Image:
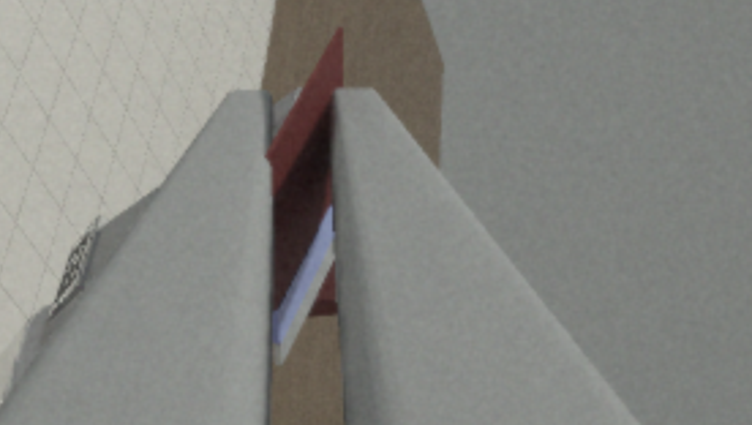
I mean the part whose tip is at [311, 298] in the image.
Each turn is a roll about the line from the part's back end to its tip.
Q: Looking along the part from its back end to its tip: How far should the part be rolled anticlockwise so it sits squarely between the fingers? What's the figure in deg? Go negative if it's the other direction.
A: 23
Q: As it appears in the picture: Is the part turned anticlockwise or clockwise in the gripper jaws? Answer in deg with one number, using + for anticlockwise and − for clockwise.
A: -23
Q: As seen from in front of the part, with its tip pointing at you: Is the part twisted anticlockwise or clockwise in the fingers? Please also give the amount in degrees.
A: 23° anticlockwise
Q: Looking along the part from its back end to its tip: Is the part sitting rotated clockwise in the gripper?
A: Yes
